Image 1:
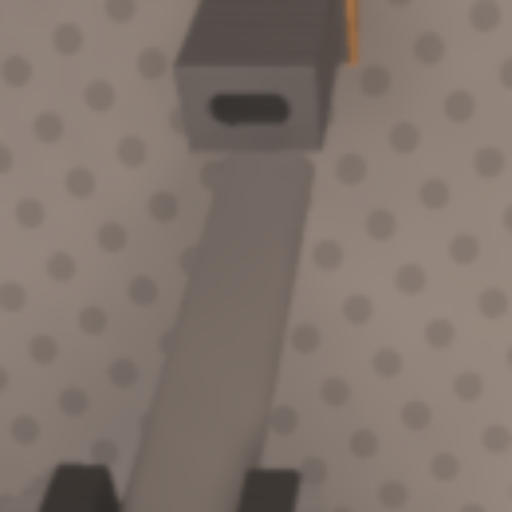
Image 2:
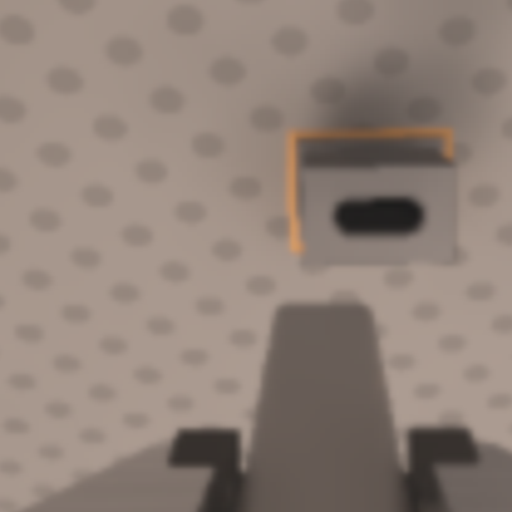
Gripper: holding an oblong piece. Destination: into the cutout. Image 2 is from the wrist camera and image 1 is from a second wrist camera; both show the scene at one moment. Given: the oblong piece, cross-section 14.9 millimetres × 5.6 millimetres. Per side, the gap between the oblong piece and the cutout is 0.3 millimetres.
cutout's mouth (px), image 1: [249, 111]
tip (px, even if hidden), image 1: [269, 166]
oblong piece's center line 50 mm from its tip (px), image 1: [219, 373]
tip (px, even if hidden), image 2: [323, 319]
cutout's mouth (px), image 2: [379, 216]
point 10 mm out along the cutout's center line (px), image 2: [381, 223]
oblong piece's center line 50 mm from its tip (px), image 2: [323, 412]
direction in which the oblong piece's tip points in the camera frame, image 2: [-0.01, -0.21, 0.98]
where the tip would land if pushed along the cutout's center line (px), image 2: [323, 276]
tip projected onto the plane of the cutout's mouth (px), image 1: [295, 58]
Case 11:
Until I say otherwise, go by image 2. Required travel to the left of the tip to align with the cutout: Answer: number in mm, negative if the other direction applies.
-10
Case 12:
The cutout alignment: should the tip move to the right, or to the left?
right
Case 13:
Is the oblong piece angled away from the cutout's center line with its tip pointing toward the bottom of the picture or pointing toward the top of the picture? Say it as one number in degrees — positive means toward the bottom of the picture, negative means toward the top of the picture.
0.0
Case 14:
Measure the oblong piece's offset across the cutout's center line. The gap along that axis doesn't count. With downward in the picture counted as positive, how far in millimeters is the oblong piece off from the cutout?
+11 mm
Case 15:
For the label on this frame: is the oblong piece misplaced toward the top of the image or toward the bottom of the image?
Bottom
